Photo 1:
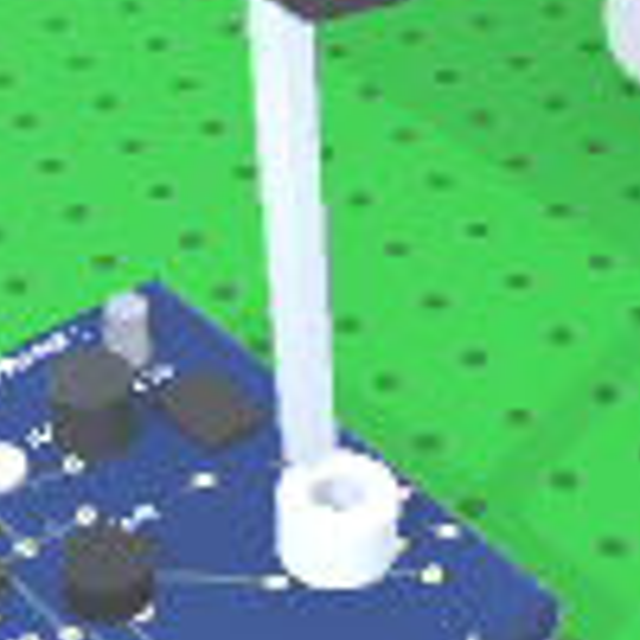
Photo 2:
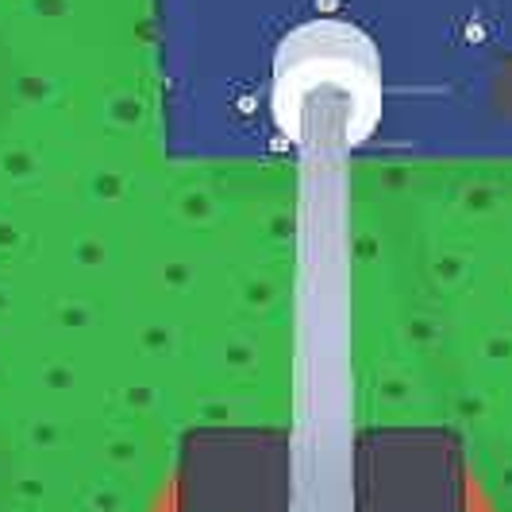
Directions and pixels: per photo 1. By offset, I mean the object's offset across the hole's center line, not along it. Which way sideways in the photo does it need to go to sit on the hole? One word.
right
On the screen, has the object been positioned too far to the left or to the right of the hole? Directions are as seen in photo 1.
It has been positioned too far to the left.
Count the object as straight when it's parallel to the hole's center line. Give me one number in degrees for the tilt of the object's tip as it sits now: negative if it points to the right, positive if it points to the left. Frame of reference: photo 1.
-3.5°
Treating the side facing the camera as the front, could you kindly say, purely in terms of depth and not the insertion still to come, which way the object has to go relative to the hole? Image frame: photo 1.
Toward the back
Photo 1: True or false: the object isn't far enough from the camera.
True
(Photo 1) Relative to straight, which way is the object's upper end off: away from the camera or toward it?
Its upper end is off toward the camera.
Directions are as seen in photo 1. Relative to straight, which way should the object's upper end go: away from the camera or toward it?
Its upper end should go away from the camera.
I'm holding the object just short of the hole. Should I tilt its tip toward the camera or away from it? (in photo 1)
Toward the camera.
